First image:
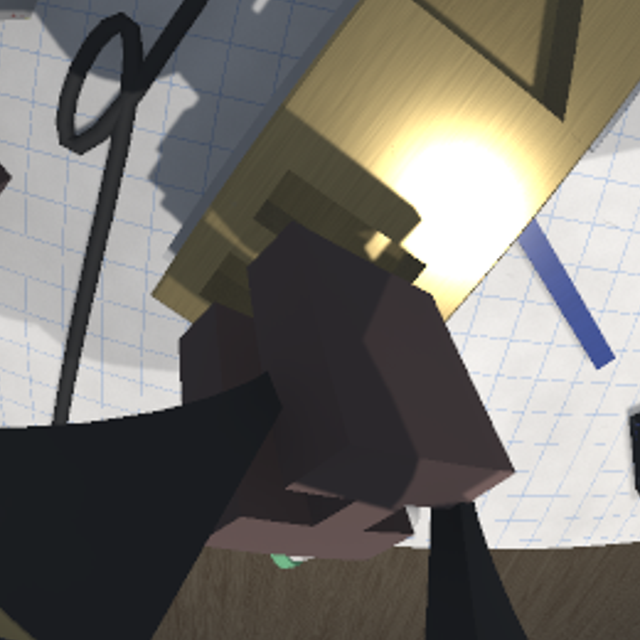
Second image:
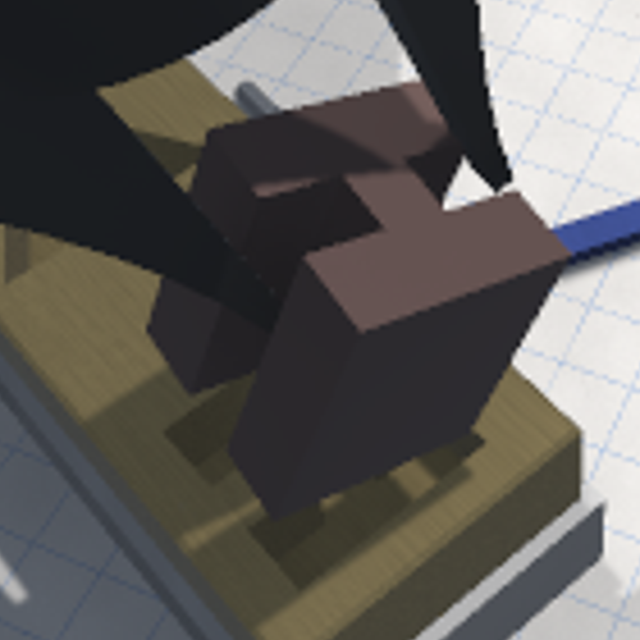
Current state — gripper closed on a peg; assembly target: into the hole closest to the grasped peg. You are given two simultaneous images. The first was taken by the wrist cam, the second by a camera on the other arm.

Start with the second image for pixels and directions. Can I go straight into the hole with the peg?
No. Tilt the peg's back end 23° left, pivoting on its leading end. Turn it 4° counterclockwise, as seen from its back end. Then guide it straight in.
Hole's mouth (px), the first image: (310,282)
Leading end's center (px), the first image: (306,318)
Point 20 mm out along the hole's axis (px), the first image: (305,324)
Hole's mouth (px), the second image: (323,437)
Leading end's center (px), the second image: (310,383)
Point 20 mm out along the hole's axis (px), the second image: (308,376)
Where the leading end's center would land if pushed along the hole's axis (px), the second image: (323,437)
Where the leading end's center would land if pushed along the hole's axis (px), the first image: (310,282)

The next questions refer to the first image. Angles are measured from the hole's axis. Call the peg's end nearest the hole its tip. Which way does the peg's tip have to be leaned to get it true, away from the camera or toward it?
Away

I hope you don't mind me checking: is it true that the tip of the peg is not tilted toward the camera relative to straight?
No
